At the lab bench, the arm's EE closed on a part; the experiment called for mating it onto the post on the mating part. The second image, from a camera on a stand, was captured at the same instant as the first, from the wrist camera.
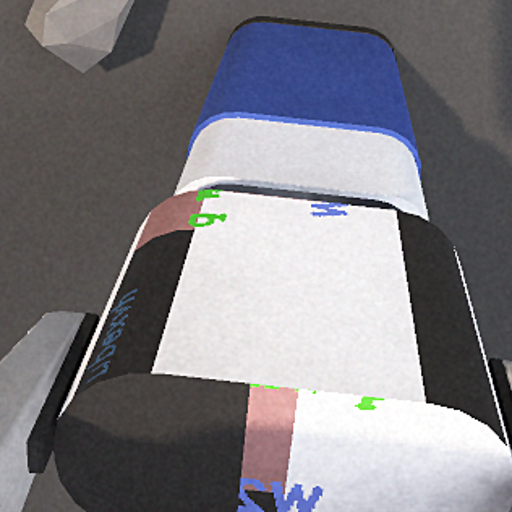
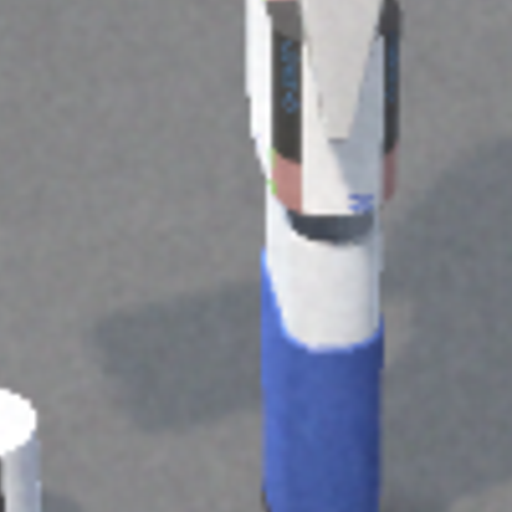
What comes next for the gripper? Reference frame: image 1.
It's lined up and straight, so push it straight on.

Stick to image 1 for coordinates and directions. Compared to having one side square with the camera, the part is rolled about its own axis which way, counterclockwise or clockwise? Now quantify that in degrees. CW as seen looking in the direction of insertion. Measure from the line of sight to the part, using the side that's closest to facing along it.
clockwise, 3 degrees

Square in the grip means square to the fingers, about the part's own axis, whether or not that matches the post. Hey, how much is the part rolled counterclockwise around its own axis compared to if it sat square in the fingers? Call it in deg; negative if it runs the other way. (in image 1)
0
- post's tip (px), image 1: [298, 235]
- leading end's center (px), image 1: [296, 268]
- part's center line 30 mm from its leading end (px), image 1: [284, 443]
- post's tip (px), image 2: [321, 192]
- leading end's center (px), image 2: [322, 152]
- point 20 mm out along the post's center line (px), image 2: [322, 95]
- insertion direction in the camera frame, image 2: [0.05, 0.76, 0.65]
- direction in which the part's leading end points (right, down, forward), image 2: [0.05, 0.76, 0.65]
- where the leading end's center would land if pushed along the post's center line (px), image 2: [321, 192]
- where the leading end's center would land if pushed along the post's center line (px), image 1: [298, 235]
